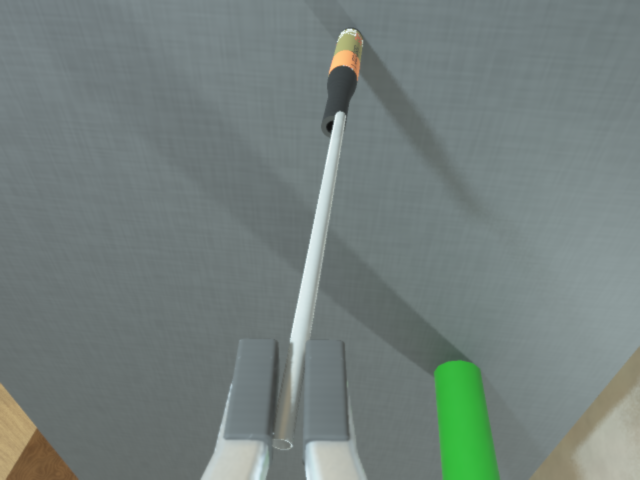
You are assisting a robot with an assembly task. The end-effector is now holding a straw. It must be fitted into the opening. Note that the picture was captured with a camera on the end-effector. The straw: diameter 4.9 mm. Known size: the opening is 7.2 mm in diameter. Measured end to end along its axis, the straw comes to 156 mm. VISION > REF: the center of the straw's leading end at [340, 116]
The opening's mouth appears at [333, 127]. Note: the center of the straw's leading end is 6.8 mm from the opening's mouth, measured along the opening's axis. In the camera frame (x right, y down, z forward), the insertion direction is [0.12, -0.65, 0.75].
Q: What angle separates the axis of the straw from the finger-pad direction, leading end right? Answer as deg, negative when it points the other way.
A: 7
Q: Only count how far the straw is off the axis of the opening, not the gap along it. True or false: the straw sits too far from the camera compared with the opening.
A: False
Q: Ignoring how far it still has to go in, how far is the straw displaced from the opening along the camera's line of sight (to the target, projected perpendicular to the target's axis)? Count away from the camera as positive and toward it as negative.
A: -9.8 mm
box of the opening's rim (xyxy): [326, 120, 340, 133]
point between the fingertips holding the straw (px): [292, 355]
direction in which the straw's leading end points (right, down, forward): [0.12, -0.65, 0.75]
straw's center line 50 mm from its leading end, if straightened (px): [330, 174]
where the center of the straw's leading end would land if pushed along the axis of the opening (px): [341, 110]
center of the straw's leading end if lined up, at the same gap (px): [331, 133]
